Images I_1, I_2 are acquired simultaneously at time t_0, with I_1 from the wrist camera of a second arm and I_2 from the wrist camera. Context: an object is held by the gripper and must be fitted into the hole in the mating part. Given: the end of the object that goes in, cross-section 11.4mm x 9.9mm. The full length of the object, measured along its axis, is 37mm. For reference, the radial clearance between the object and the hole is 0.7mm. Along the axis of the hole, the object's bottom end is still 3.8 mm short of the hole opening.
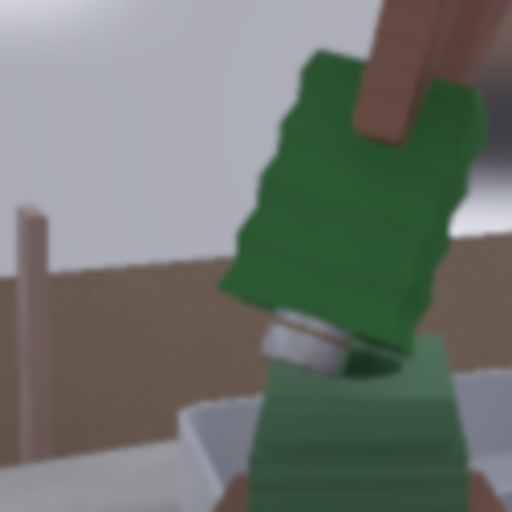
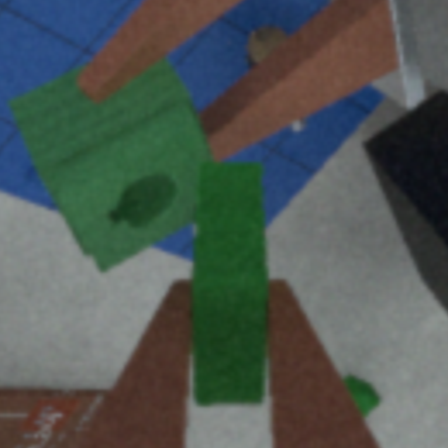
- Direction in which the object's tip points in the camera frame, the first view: [-0.32, 0.91, -0.27]

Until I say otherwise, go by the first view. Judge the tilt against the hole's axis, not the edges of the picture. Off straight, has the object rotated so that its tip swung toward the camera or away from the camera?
Toward the camera

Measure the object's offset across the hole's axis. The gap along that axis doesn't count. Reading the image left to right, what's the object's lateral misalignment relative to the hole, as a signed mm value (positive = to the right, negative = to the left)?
-7.3 mm

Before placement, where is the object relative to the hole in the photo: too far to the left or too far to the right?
It's too far to the left.
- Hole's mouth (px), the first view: (359, 363)
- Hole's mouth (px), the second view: (148, 200)
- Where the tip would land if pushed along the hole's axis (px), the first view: (300, 398)
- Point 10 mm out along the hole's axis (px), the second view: (169, 240)
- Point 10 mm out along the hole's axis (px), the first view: (359, 287)

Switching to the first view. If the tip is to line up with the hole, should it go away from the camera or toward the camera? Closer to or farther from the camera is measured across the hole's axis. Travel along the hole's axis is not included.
Away

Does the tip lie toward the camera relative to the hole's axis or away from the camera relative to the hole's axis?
Toward
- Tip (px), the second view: (230, 203)
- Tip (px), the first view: (299, 366)
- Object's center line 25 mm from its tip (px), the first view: (371, 169)

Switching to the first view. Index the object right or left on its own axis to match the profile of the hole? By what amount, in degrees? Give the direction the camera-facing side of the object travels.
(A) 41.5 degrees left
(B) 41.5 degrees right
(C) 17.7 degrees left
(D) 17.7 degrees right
D

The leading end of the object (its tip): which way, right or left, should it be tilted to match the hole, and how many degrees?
Right, 19.9°

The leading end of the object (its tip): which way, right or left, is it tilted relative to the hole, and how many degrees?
Left, 19.9°
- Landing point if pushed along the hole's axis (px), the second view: (221, 189)
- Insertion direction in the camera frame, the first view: [-0.01, 1.00, 0.09]

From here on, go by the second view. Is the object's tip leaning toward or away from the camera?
It's leaning away from the camera.

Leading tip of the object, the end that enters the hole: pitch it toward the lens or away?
Toward the lens
